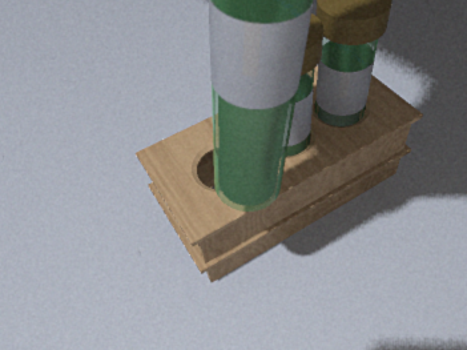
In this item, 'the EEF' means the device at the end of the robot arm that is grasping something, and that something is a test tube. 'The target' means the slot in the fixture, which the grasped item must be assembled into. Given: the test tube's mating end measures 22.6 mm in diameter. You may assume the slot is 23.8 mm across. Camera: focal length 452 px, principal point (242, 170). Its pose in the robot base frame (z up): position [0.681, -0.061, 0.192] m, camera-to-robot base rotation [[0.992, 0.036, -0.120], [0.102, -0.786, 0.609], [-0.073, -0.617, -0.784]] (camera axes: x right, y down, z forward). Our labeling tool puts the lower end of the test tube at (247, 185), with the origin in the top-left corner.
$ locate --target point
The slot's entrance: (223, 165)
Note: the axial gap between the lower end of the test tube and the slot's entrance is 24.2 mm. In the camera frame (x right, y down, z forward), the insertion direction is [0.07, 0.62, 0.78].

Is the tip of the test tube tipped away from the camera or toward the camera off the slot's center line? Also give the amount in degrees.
away, 2°

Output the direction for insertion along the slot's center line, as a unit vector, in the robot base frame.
[0.00, 0.00, -1.00]

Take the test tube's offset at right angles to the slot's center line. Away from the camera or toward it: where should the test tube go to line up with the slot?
Away from it

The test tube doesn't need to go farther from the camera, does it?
Yes, it does.

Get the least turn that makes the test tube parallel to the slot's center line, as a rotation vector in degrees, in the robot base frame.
[-1, -6, 0]

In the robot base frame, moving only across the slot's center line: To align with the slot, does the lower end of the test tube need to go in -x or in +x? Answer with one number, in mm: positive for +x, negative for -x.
-14.2

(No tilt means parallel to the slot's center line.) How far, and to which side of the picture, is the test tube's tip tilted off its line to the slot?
6° to the left

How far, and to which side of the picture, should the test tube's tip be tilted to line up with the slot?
6° to the right

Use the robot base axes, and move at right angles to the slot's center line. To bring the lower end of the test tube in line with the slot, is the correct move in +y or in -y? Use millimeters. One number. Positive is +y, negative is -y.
27.3
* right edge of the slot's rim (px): (251, 161)
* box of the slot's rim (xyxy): [196, 144, 251, 188]
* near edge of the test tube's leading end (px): (251, 210)
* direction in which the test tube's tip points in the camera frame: [-0.03, 0.60, 0.80]
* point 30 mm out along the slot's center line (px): (215, 115)
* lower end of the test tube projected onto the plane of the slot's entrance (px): (251, 222)
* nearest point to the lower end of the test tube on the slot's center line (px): (217, 126)
